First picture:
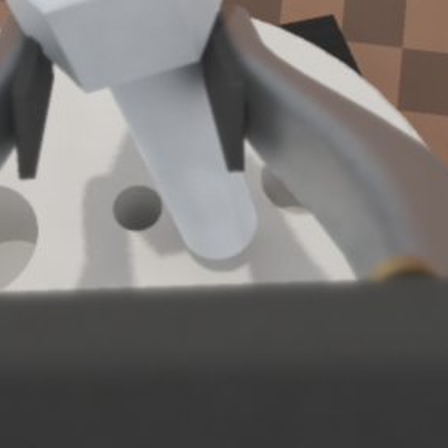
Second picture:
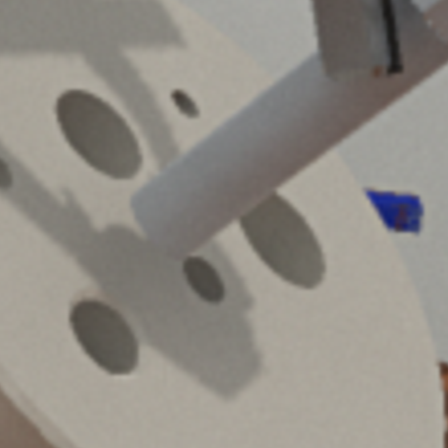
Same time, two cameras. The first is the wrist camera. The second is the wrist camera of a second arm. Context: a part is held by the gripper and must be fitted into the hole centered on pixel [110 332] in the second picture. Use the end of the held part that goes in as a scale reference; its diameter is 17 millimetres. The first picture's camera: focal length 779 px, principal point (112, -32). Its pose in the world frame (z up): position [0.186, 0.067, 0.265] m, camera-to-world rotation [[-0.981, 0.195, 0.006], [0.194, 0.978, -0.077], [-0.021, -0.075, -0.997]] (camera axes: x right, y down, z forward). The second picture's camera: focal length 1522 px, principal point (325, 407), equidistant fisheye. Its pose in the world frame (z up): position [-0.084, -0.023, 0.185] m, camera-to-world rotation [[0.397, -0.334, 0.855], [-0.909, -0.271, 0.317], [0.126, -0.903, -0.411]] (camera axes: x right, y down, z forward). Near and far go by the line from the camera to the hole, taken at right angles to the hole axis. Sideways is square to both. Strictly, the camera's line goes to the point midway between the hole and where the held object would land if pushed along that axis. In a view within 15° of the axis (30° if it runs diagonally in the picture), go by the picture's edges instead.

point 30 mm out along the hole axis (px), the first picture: (299, 101)
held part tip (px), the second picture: (159, 225)
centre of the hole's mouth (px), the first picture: (296, 176)
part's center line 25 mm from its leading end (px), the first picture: (193, 162)
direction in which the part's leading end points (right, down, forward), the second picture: [-0.77, 0.51, 0.39]
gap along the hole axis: 9.8 mm
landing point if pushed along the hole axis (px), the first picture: (220, 242)
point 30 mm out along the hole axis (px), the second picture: (214, 248)
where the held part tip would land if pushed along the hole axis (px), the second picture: (129, 251)
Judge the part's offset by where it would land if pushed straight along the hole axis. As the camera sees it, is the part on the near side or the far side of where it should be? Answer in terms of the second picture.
the far side
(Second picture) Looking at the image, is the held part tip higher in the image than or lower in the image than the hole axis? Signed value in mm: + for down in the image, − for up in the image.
-10.1
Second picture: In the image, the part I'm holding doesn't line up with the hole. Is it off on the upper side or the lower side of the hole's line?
upper
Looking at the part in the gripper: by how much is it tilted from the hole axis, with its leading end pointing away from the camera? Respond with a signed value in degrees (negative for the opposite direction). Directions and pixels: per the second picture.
-8.2
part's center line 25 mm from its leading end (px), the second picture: (252, 154)
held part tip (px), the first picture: (217, 221)
